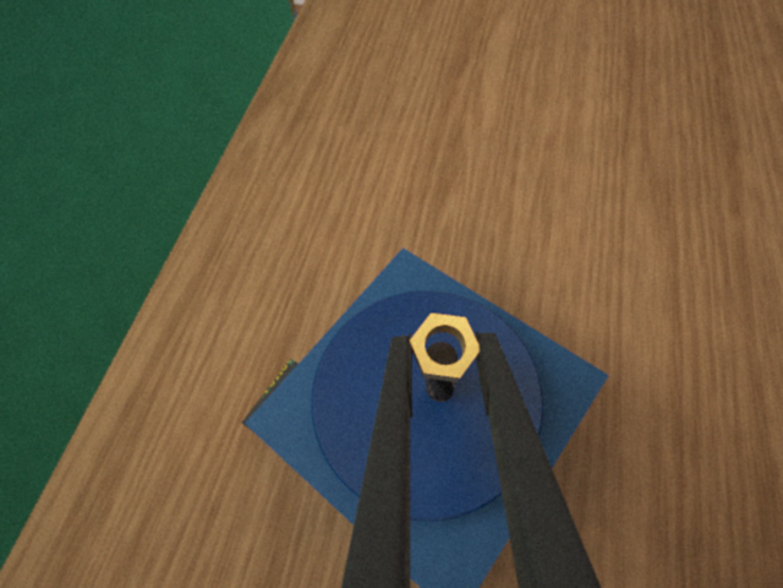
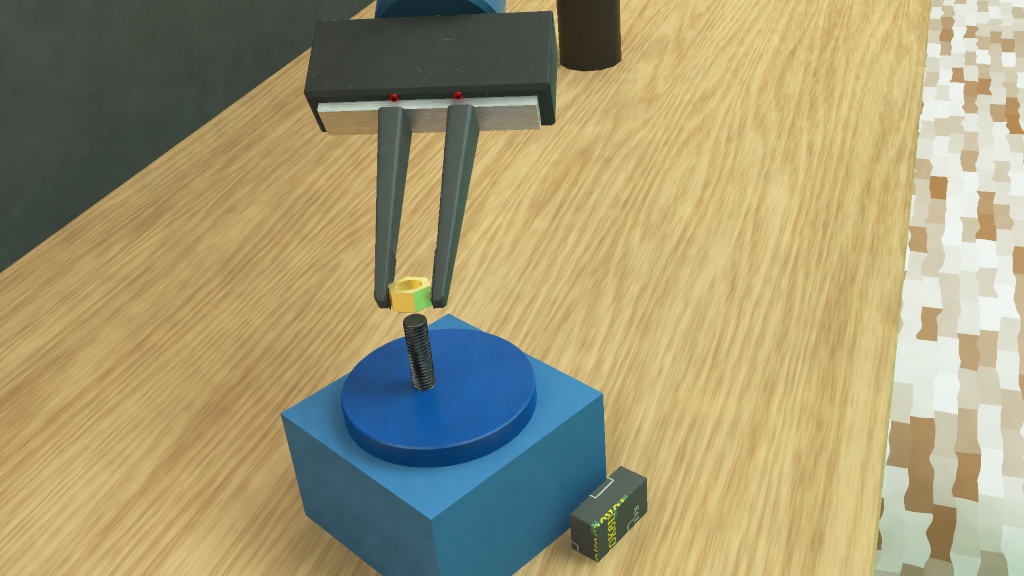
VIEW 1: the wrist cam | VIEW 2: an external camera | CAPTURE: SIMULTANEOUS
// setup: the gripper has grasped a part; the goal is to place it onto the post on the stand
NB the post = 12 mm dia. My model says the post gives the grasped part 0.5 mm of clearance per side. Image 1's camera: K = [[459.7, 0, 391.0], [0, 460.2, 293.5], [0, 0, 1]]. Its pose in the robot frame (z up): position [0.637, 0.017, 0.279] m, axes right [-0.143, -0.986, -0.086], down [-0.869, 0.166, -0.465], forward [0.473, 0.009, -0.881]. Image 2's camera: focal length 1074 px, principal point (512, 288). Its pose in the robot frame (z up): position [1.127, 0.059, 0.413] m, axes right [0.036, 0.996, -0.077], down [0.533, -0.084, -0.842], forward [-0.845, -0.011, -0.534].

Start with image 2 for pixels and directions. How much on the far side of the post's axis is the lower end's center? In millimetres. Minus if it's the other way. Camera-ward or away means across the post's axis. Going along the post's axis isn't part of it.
+1.2
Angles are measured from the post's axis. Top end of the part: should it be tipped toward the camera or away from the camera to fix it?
toward
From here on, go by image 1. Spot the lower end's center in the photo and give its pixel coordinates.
(442, 351)
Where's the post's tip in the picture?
(441, 356)
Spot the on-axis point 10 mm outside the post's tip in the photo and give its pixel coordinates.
(441, 346)
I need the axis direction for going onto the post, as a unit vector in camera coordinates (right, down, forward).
[0.09, 0.47, 0.88]
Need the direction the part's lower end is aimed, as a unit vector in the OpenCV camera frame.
[0.04, 0.31, 0.95]
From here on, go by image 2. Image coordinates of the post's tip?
(414, 319)
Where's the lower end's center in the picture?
(411, 304)
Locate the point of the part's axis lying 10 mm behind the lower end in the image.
(408, 285)
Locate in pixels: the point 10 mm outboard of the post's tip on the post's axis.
(412, 302)
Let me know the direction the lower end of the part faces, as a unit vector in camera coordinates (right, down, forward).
[0.11, 0.92, 0.38]
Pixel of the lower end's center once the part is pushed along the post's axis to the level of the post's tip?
(414, 318)
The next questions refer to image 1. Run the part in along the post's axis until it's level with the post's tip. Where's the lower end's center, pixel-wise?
(442, 359)
